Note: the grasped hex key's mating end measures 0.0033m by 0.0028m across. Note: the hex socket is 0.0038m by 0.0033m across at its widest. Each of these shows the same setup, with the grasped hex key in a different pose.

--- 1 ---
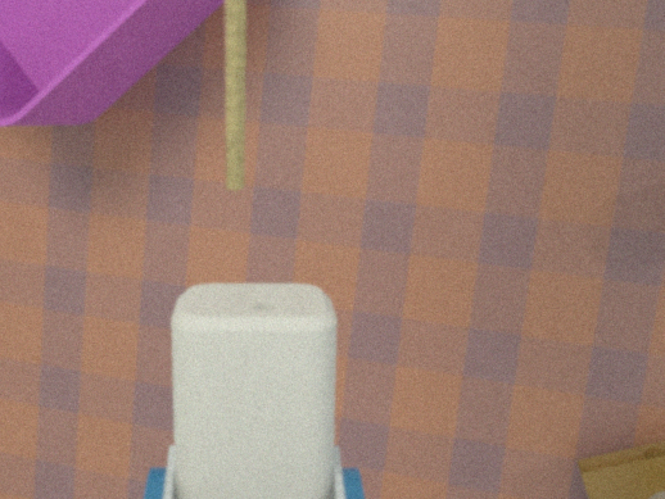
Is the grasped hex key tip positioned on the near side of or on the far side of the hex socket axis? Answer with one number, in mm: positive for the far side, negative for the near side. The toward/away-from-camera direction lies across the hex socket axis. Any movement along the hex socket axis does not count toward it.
0.3
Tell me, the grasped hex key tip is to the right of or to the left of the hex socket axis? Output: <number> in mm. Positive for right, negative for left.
-4.6
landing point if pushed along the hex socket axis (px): [235, 306]
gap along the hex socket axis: 20.1 mm

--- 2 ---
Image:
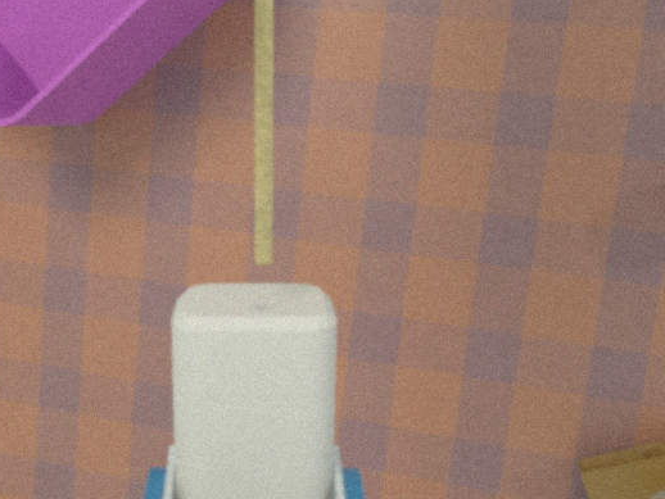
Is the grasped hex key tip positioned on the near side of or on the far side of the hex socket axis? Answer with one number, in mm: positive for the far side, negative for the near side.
0.0
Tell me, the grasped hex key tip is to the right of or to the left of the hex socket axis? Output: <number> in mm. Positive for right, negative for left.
0.0
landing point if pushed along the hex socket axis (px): [263, 307]
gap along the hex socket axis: 7.7 mm

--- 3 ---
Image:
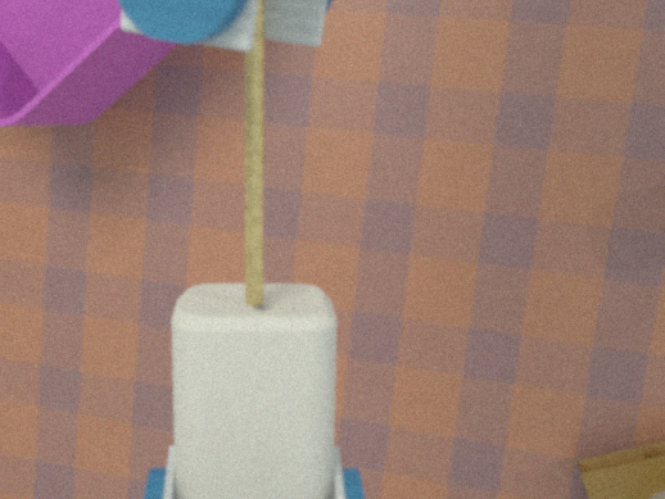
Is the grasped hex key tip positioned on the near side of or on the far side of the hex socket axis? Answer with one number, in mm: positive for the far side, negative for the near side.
1.4
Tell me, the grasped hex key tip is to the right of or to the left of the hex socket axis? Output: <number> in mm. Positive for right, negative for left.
-1.4
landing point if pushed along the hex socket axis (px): [254, 304]
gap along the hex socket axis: 0.2 mm

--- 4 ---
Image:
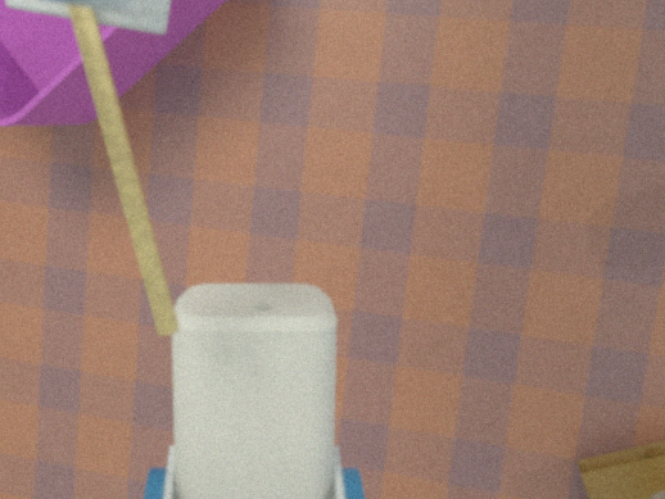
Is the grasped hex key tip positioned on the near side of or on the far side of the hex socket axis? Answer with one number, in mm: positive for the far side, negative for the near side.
-20.7
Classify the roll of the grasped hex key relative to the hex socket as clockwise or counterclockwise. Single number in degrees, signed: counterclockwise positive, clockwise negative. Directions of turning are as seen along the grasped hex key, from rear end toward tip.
0
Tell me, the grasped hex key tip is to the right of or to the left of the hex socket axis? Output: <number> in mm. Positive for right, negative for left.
-14.2
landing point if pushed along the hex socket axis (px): [169, 354]
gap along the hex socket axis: 3.4 mm

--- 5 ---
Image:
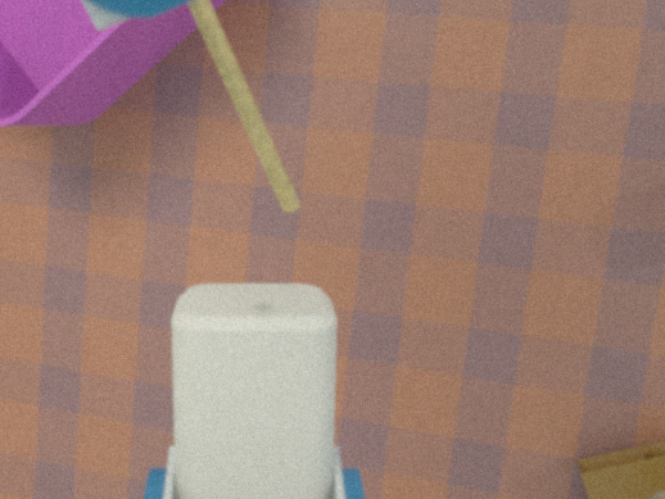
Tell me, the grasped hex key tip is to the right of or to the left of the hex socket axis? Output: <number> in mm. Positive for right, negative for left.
4.6
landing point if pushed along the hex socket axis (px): [291, 307]
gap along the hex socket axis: 16.7 mm

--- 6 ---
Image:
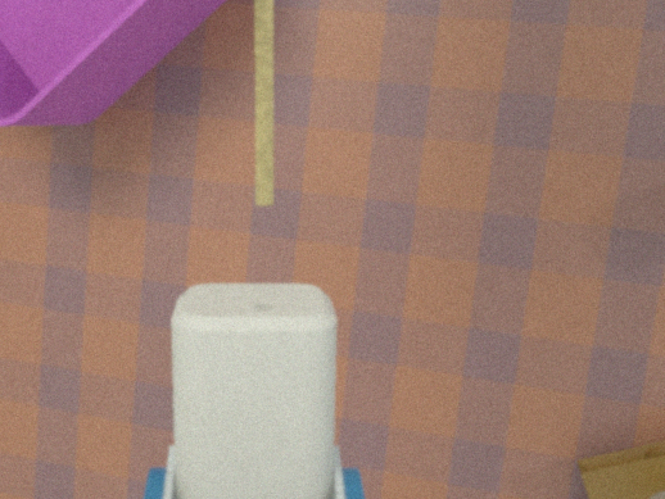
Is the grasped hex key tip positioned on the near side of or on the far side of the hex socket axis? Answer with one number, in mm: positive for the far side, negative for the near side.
0.0
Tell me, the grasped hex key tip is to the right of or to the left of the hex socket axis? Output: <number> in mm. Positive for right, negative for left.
0.1
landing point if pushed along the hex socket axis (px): [263, 307]
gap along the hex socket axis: 17.3 mm
